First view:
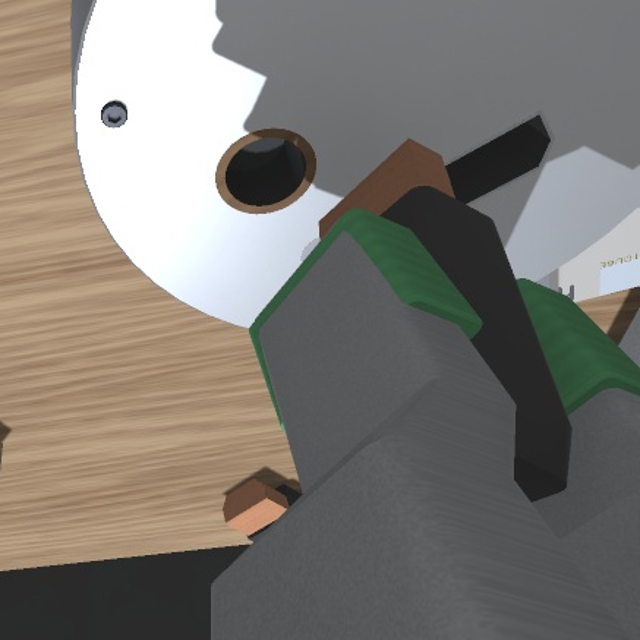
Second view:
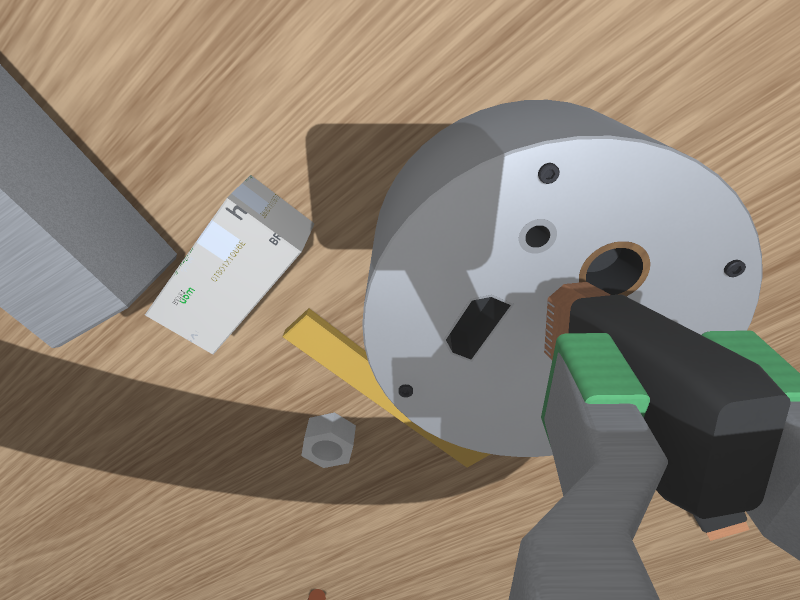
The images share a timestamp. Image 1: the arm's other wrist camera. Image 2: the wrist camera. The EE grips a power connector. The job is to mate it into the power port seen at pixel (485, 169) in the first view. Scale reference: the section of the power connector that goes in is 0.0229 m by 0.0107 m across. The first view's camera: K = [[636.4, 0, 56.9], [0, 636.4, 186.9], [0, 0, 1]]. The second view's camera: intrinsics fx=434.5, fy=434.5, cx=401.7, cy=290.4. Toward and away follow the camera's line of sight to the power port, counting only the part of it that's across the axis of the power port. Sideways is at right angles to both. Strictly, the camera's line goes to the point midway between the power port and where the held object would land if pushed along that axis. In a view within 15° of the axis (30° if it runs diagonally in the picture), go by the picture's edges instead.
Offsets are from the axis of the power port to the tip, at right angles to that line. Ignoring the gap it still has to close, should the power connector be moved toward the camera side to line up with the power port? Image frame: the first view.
No
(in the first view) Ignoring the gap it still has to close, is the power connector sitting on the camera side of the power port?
Yes
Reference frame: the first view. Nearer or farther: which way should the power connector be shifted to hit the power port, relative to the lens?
Farther
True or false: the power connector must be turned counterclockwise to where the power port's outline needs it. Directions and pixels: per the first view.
False
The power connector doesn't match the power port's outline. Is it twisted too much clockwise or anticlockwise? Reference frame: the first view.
anticlockwise
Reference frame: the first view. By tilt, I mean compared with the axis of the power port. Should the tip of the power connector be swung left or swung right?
It should be swung left.
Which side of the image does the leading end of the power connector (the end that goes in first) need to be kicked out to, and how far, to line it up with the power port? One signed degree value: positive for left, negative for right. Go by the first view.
15°
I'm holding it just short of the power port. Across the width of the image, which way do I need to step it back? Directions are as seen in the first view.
To the right.
